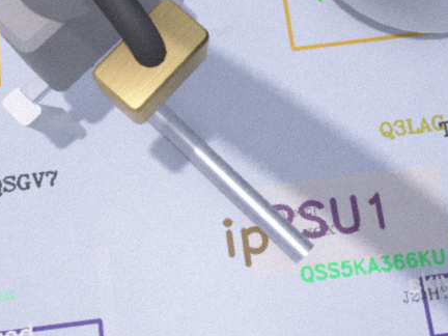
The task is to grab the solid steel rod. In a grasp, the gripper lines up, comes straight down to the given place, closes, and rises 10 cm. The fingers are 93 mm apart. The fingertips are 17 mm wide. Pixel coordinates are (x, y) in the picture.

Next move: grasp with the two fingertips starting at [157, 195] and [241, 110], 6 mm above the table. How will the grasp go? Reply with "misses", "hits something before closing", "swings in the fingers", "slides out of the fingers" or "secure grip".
secure grip
